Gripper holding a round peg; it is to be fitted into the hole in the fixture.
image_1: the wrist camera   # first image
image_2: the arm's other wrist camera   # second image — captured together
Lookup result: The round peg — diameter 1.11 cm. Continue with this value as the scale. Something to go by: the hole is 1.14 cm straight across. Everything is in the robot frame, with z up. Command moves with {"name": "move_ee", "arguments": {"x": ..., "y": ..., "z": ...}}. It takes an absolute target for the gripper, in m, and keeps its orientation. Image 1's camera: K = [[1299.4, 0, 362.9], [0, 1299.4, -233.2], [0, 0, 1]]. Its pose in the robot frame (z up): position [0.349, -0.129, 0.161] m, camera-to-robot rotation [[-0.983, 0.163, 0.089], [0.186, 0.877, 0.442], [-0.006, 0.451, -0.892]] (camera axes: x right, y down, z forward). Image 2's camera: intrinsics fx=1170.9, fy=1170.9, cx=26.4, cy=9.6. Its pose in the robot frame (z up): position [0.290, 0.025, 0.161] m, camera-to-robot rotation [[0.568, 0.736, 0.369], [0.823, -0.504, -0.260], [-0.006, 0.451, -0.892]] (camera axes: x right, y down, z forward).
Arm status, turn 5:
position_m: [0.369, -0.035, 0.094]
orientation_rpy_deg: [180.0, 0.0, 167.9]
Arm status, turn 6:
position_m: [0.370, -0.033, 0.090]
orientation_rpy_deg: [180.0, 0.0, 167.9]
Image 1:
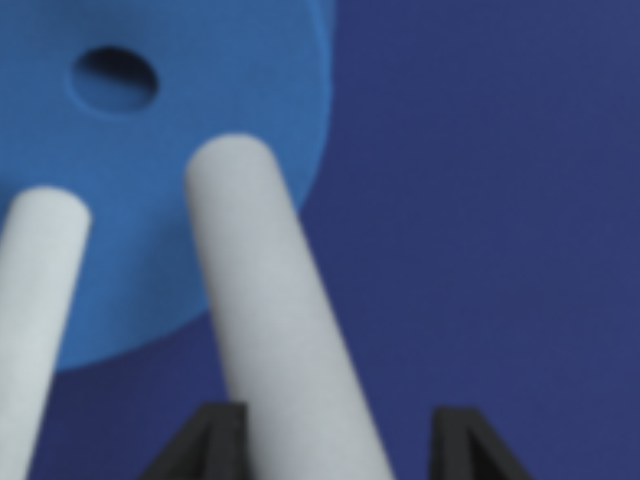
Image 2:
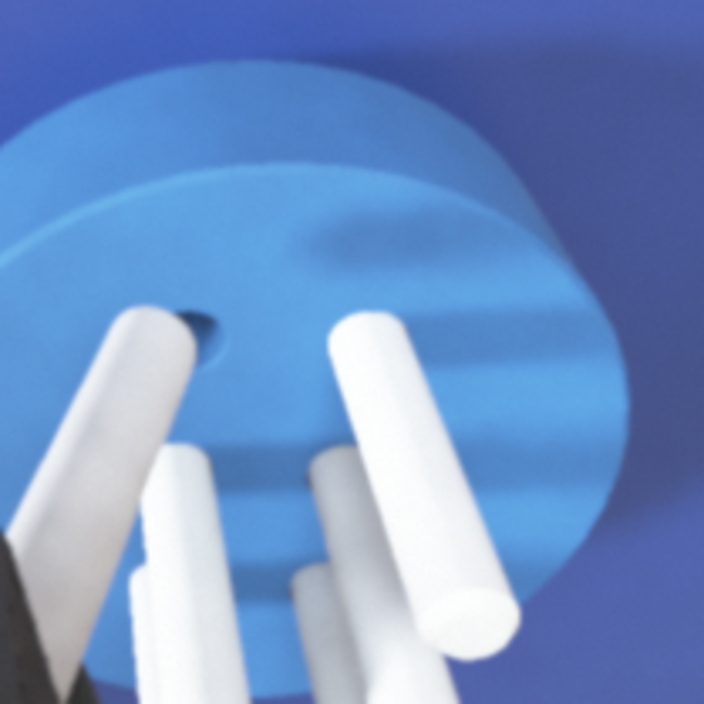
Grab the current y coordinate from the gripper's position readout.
-0.033

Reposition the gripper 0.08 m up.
{"name": "move_ee", "arguments": {"x": 0.370, "y": -0.033, "z": 0.170}}
